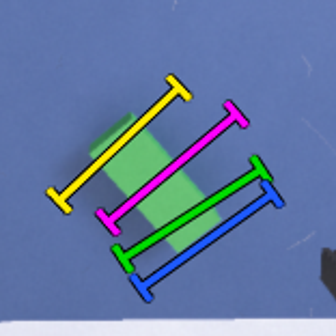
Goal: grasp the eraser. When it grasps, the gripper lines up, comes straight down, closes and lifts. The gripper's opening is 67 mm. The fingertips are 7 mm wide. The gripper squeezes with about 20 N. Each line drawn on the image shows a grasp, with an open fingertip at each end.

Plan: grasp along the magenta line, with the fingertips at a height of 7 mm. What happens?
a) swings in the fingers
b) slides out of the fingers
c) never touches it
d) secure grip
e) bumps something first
d
